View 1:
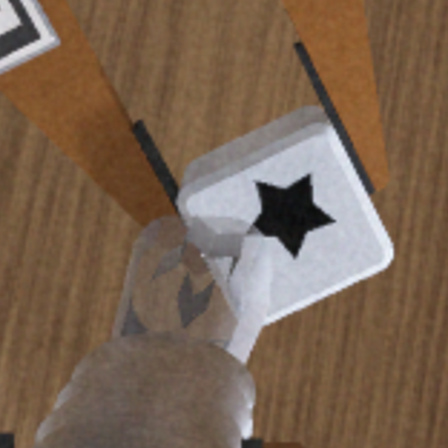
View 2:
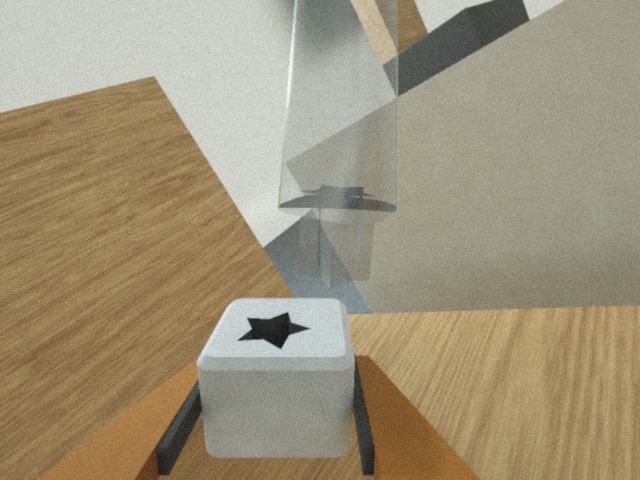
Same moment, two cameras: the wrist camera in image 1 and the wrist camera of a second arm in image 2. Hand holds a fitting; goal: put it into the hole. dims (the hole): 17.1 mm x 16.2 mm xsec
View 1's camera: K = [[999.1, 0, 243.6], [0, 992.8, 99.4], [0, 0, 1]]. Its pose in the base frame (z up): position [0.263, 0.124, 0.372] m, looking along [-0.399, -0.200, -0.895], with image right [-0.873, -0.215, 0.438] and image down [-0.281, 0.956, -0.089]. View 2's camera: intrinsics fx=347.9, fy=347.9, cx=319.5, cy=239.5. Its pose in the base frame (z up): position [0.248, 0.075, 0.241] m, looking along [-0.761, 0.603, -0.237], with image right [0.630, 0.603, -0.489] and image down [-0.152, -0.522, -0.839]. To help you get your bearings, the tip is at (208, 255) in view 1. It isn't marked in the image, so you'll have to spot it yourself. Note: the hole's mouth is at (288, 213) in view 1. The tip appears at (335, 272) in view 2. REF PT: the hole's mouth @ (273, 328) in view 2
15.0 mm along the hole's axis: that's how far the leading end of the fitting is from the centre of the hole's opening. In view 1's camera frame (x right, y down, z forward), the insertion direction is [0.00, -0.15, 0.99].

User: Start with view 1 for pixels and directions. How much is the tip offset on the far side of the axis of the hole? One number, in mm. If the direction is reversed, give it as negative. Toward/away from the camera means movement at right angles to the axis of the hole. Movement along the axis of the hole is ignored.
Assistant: 2.7
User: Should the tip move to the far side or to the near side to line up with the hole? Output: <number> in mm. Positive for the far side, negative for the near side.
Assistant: -2.7
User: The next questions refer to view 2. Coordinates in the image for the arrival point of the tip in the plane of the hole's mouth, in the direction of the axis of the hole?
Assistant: (334, 336)
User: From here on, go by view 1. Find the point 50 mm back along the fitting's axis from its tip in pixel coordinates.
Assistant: (172, 360)
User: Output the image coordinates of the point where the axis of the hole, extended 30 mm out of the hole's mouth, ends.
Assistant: (297, 265)
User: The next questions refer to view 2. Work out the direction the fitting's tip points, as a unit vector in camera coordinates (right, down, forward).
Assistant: [-0.02, 0.94, 0.34]
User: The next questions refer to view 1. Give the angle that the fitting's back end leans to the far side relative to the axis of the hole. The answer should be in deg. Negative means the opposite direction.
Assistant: -3
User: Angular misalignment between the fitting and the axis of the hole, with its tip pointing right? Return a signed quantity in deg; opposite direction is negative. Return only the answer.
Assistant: 3
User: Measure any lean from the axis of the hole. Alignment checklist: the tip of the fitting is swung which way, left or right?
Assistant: right
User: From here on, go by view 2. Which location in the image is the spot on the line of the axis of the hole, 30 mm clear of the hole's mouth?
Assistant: (267, 199)
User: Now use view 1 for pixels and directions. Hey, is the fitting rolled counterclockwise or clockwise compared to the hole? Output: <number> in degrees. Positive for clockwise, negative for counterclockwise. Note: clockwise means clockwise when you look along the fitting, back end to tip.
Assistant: 28
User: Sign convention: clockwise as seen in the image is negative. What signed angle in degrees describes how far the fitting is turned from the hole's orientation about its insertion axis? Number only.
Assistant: -28
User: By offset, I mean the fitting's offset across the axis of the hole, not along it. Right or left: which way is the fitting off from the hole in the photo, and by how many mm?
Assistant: Left, 14.2 mm
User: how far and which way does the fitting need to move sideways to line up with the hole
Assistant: 14.2 mm right
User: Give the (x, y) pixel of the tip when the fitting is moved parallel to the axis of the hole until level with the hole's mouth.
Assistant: (211, 230)
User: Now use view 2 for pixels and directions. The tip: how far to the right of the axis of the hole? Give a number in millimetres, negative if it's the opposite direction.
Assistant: 13.8
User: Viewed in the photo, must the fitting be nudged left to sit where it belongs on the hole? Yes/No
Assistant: Yes
